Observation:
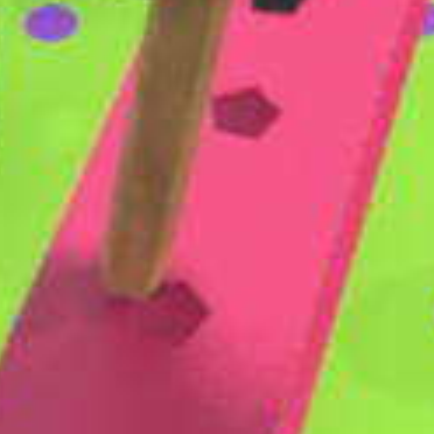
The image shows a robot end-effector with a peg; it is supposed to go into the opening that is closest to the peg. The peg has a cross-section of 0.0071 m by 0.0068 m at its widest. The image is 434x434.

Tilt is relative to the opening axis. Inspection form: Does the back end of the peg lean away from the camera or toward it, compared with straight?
The back end leans 2° toward the camera.
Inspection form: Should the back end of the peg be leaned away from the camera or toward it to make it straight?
The back end should be leaned 2° away from the camera.
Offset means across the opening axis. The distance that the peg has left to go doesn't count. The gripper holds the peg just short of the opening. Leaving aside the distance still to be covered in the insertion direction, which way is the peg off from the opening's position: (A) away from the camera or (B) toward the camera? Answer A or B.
A
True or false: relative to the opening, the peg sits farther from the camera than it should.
True
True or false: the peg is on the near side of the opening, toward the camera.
False
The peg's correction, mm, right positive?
3.8 mm
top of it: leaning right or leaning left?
right
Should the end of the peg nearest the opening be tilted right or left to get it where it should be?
right
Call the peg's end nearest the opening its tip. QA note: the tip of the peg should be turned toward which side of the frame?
Right
